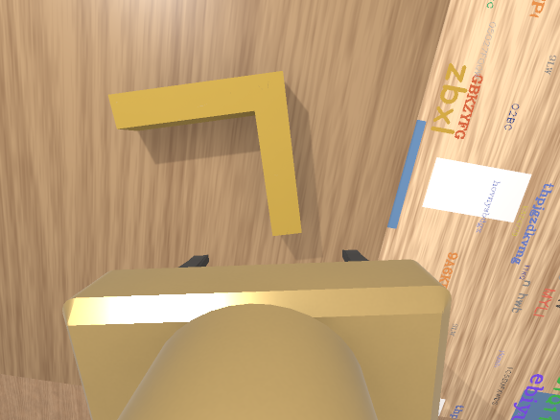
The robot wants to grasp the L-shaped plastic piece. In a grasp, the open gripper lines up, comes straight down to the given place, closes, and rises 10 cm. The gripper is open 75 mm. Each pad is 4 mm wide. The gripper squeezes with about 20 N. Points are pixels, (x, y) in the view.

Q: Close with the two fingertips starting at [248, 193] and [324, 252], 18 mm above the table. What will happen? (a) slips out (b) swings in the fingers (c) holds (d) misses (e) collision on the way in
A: a
